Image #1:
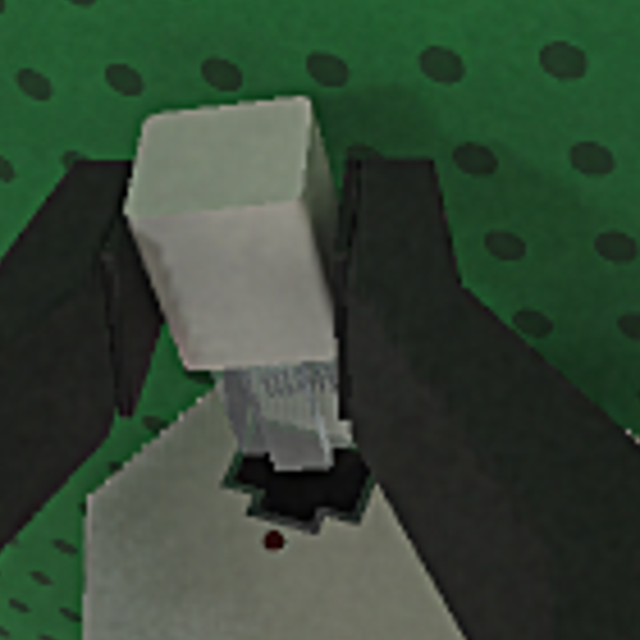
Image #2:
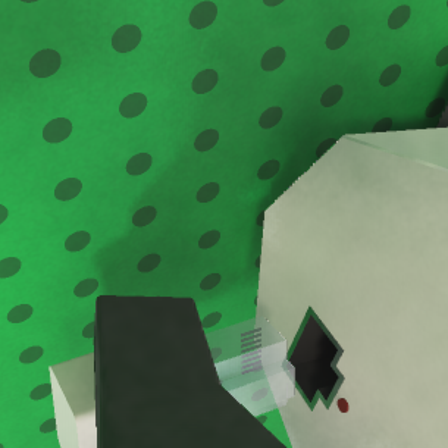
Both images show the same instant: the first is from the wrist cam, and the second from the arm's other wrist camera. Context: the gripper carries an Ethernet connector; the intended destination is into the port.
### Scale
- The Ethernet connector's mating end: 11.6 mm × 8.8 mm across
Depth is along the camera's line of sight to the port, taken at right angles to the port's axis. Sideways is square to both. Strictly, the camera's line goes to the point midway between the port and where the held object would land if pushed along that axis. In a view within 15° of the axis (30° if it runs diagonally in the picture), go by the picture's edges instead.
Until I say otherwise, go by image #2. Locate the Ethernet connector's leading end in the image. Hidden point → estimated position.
(275, 359)
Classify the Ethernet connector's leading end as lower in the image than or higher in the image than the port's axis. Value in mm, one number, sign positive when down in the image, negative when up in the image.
-1
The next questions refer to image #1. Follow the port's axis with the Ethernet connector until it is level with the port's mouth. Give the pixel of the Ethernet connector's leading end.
(309, 459)
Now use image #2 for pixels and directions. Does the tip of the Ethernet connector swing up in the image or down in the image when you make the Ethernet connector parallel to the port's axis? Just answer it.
Down
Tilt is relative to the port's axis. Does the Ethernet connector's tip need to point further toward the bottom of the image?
Yes
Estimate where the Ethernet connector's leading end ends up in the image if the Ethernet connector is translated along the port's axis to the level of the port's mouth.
(306, 352)
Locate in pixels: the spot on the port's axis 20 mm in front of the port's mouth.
(199, 384)
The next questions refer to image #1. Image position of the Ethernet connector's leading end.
(307, 423)
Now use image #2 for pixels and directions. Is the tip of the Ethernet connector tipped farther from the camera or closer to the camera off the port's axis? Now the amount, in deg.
Closer, 10°
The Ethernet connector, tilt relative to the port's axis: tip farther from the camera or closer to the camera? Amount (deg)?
Closer, 10°
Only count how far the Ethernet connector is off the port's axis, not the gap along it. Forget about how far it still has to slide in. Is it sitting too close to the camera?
No
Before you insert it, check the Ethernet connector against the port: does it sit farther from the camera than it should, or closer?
Farther
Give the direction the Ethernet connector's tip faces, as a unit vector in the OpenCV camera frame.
[0.93, -0.18, 0.33]
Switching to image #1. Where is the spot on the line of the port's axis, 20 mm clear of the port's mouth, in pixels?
(296, 339)
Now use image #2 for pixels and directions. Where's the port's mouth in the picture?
(311, 358)
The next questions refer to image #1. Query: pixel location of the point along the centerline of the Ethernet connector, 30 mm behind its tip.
(229, 185)
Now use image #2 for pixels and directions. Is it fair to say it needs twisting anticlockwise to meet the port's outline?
No
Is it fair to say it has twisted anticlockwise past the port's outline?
Yes
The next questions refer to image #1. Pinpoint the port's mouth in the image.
(304, 468)
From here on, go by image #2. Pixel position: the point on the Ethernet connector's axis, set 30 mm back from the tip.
(87, 423)
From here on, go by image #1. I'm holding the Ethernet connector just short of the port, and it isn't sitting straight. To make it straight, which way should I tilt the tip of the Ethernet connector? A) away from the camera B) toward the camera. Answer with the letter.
A
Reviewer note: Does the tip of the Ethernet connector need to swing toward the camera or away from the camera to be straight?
The tip needs to swing 5° away from the camera.
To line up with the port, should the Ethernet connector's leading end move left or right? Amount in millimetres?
0 mm
